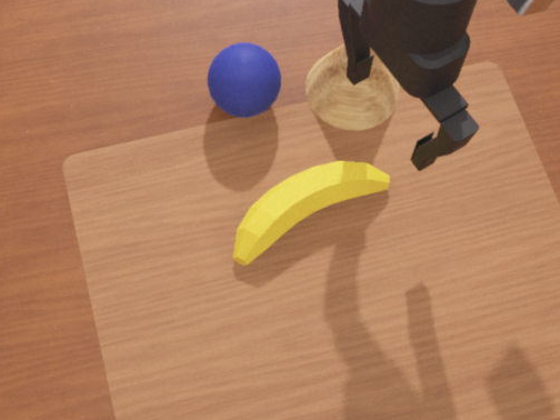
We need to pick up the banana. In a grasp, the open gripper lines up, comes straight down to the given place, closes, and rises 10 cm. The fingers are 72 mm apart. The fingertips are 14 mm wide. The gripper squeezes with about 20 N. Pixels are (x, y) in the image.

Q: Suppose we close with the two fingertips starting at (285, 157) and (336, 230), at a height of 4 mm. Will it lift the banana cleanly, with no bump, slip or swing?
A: Yes.
